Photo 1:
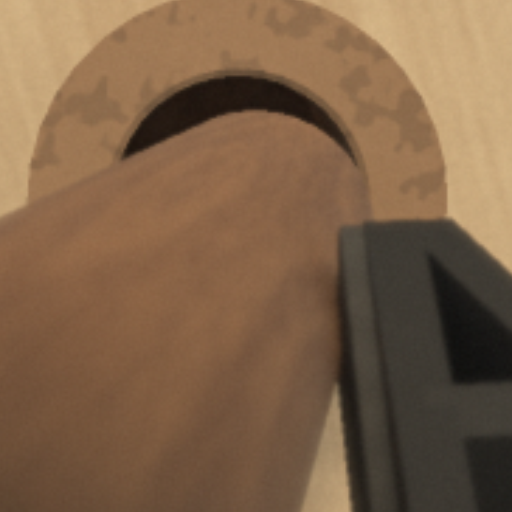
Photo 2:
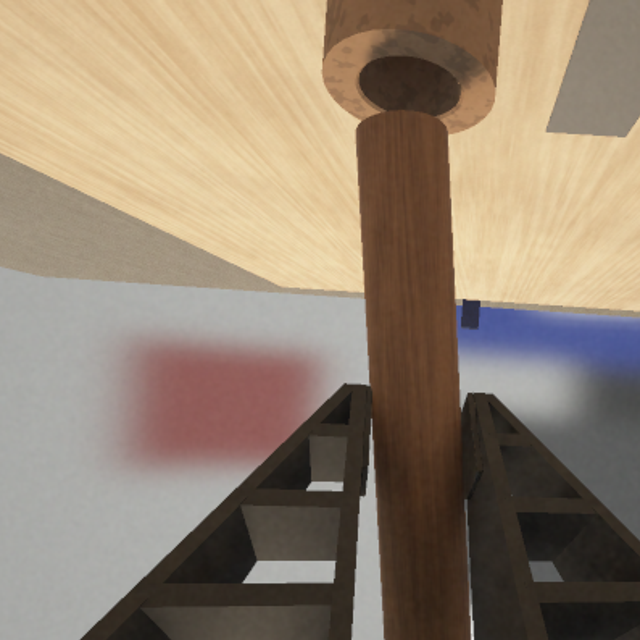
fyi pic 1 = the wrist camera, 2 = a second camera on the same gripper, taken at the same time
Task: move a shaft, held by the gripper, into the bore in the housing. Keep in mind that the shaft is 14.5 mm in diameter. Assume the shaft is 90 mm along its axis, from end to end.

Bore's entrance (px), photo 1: (238,201)
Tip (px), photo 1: (256,229)
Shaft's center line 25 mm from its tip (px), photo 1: (209,284)
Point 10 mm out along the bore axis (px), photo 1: (243,217)
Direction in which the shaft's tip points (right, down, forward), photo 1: [0.08, -0.11, 0.99]
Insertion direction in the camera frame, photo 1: [-0.05, -0.11, 0.99]
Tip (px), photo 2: (402,134)
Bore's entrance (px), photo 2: (410,92)
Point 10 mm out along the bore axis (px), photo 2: (405,155)
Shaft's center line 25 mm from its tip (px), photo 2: (410,295)
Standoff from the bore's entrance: 0.0073 m
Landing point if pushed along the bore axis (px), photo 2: (405,87)
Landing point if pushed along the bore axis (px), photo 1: (251,216)

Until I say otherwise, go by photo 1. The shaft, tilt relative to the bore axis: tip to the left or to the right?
Right

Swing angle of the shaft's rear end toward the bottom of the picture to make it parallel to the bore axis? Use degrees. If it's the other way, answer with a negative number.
0

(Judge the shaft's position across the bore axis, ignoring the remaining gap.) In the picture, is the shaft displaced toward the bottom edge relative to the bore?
Yes

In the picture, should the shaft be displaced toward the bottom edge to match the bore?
No

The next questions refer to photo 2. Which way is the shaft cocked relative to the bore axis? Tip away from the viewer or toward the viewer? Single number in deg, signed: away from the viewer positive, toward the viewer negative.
-1

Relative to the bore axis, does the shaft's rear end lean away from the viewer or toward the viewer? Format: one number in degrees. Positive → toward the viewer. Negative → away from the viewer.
-1

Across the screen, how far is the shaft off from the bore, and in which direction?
0.8 mm to the left
